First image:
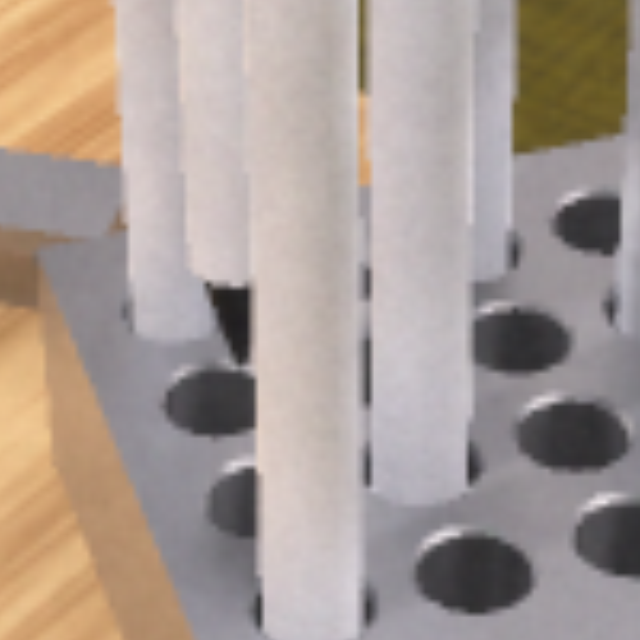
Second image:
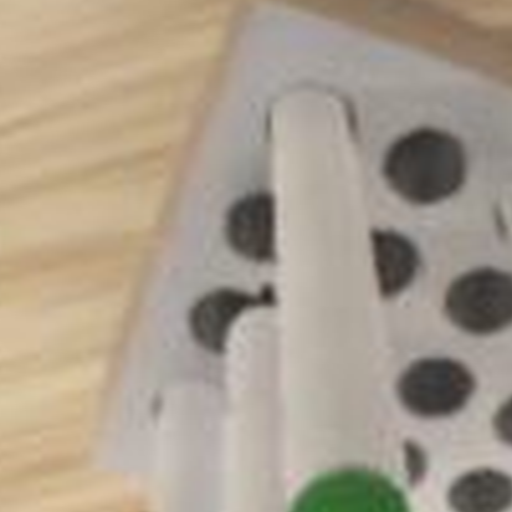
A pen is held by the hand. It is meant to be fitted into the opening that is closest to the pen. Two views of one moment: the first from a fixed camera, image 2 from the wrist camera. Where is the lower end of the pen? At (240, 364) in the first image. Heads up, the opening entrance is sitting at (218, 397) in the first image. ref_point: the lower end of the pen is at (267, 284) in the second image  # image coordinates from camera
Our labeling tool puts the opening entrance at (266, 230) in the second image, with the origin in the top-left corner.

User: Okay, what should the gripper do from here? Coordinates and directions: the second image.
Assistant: Shift the pen 4.7 mm toward the viewer. Then push it straight in.
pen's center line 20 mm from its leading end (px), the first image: (235, 217)
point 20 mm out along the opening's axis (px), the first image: (212, 254)
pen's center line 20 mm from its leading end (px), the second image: (268, 361)
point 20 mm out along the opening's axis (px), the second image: (268, 300)
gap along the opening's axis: 7.7 mm
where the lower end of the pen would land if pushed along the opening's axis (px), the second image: (266, 258)
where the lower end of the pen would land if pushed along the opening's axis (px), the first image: (242, 419)
